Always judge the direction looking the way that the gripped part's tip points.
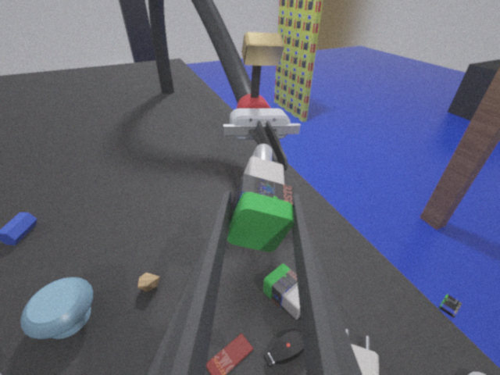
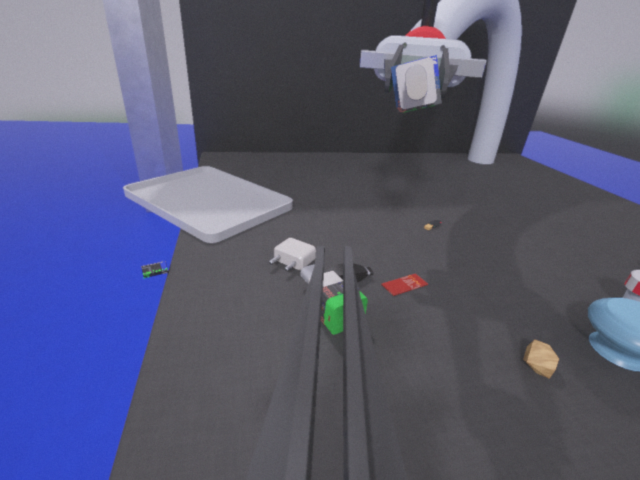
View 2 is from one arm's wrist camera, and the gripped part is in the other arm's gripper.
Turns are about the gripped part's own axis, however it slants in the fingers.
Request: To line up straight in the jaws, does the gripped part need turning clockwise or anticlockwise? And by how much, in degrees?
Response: 18 deg anticlockwise
